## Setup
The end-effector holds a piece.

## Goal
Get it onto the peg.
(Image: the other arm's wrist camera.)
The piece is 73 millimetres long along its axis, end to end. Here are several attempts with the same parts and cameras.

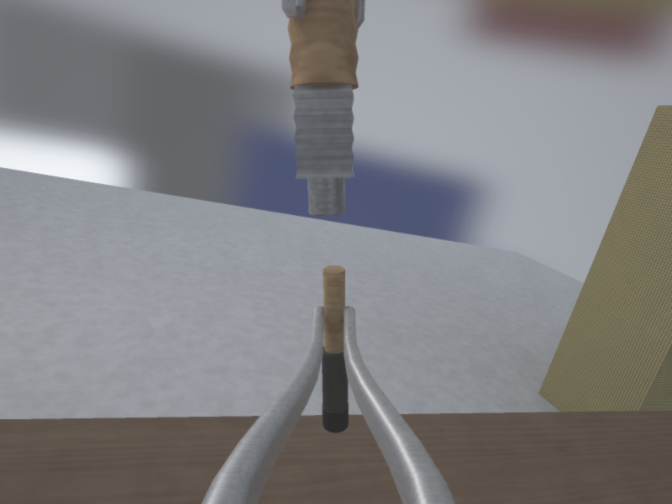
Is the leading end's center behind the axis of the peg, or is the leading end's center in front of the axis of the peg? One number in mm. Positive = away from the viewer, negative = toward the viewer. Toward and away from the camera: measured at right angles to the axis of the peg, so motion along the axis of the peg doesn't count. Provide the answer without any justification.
3
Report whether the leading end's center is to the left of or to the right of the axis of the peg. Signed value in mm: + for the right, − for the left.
-2

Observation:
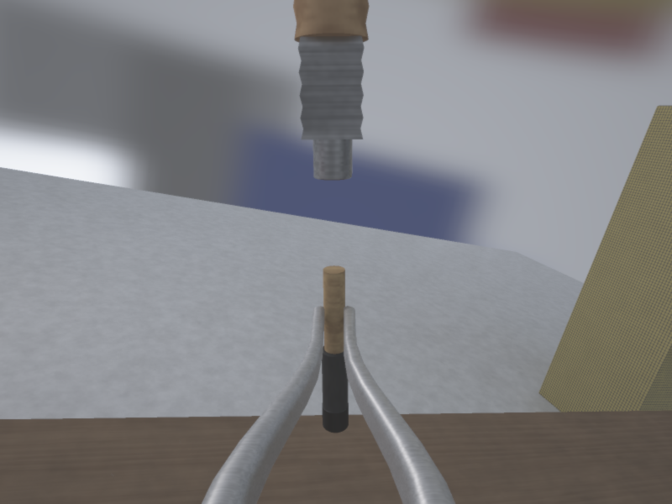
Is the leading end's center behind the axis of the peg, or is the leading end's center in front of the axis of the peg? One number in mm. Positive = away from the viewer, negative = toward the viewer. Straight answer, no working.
0
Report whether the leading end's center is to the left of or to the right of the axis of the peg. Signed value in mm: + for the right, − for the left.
0

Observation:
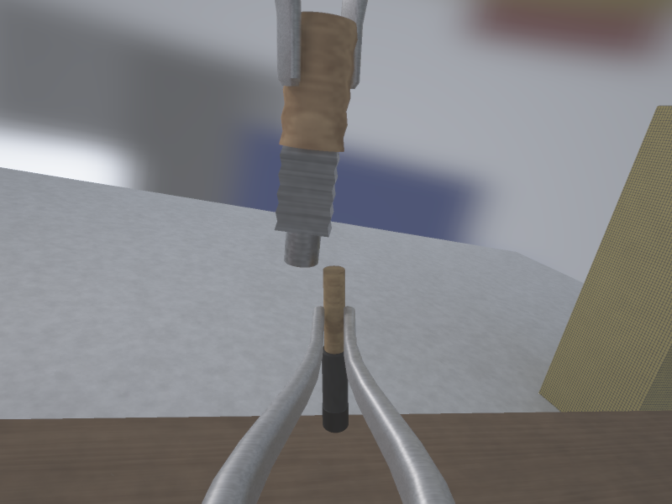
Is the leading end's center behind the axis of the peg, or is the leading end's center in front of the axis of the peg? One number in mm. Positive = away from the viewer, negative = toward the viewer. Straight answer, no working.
6
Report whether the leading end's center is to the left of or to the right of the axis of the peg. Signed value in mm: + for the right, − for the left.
-11

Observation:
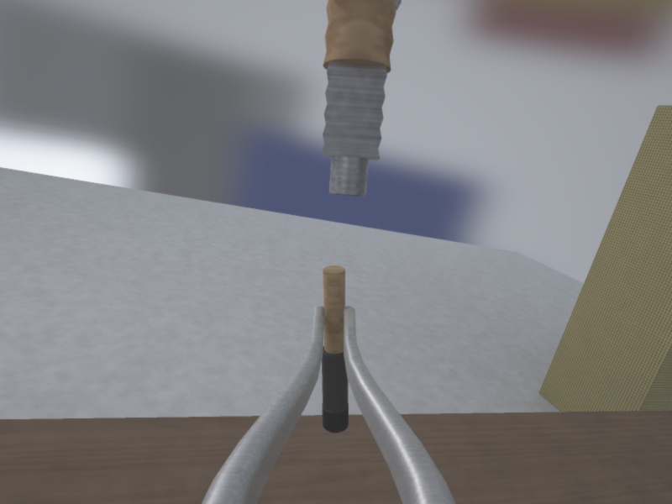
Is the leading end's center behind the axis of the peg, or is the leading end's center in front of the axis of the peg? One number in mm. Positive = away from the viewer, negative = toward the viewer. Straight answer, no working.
4
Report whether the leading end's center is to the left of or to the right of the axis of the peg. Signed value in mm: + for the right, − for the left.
4

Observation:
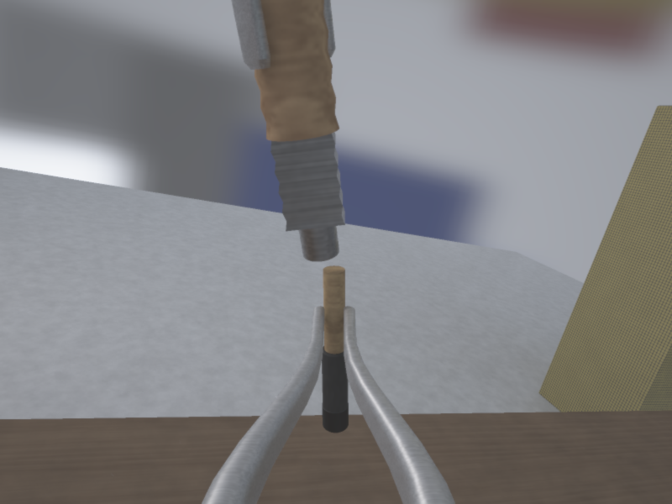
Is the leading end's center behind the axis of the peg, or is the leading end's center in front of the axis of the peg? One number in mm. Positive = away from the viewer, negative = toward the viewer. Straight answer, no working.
-2
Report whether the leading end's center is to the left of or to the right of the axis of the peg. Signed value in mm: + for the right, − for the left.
-4

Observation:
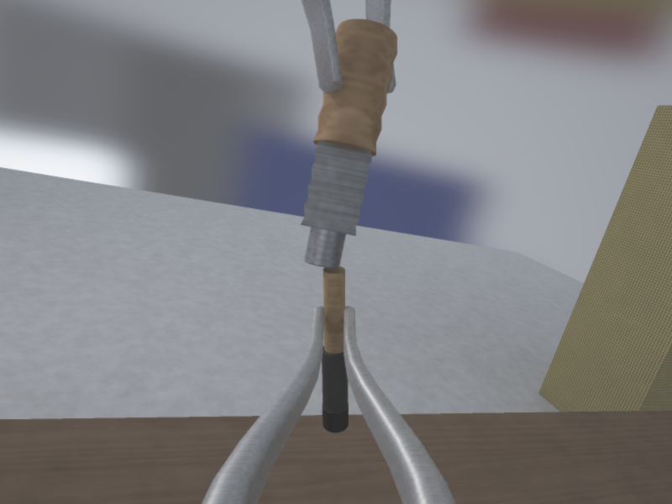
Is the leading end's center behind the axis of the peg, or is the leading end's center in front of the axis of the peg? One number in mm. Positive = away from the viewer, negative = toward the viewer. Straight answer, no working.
-1
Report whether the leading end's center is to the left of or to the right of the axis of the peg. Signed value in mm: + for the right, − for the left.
-4
